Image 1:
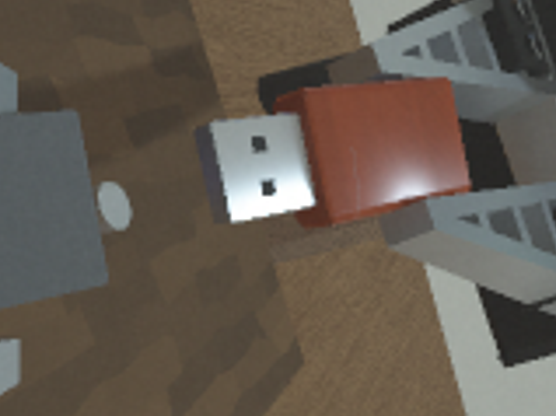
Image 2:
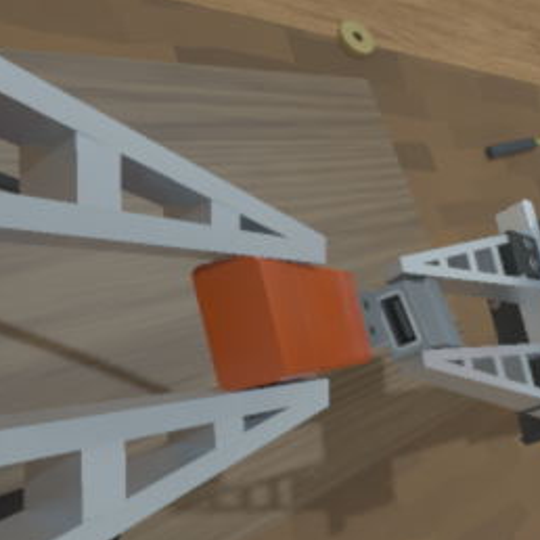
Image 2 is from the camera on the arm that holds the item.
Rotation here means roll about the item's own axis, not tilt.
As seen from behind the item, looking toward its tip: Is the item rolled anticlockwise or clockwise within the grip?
anticlockwise

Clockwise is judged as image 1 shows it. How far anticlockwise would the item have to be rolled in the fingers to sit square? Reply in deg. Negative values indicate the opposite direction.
12

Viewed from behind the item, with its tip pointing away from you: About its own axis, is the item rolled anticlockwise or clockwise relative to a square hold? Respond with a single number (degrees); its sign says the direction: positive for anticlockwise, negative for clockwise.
12
